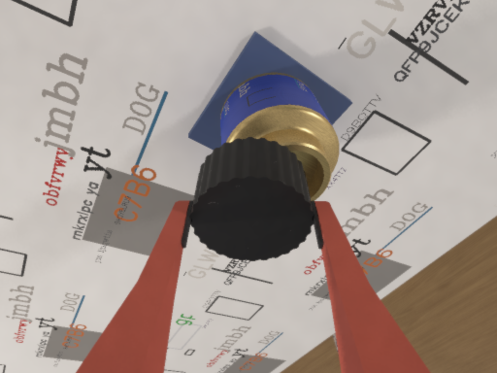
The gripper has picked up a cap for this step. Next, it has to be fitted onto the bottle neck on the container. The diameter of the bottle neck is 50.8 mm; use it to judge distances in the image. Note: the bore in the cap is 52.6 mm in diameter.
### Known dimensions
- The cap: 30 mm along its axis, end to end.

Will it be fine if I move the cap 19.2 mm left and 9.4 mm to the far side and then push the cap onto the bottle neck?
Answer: No. That move goes the wrong way. Tilt the cap's tail end 6° right, pivoting on its leading end. Shift the cap 19.2 mm right and 9.4 mm to the far side. Then push it straight on.

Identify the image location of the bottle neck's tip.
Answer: (287, 181)

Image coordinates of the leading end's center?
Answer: (251, 182)

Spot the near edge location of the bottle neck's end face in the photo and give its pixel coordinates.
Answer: (280, 146)

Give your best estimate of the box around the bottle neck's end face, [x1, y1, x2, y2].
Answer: [244, 144, 330, 211]

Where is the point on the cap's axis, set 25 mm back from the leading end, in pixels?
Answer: (251, 216)

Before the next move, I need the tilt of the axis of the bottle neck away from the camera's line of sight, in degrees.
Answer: 41°

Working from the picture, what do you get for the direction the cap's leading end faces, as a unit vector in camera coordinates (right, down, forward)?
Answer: [0.03, -0.64, 0.77]

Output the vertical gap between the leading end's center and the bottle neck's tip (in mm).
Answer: 5.2 mm

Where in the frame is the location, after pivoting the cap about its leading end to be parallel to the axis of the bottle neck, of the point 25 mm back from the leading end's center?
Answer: (257, 215)

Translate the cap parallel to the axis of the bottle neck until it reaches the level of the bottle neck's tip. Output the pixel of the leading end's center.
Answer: (250, 176)
